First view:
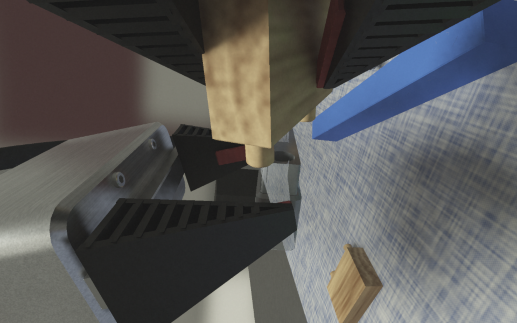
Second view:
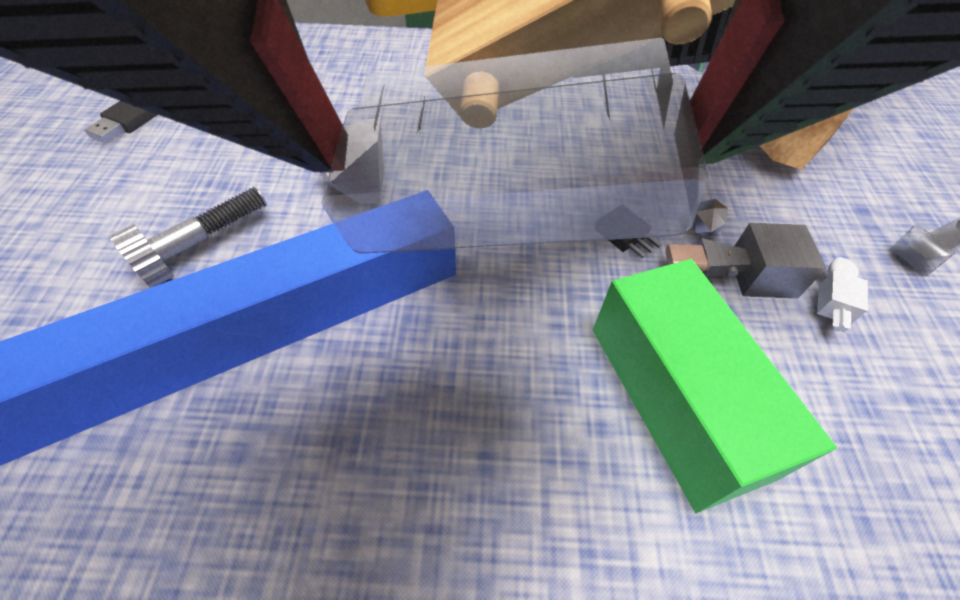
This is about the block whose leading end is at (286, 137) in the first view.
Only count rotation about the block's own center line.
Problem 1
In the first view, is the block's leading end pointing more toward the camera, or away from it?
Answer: away
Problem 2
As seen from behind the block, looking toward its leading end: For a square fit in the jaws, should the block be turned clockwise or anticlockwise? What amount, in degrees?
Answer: anticlockwise, 23°
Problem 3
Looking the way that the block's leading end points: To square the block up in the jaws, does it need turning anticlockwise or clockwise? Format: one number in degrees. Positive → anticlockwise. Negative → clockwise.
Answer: 23
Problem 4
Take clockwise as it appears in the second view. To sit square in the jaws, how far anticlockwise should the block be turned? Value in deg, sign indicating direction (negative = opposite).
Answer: -23
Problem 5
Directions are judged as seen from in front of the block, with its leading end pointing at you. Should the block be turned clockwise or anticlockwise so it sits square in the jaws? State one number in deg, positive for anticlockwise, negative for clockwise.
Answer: -23
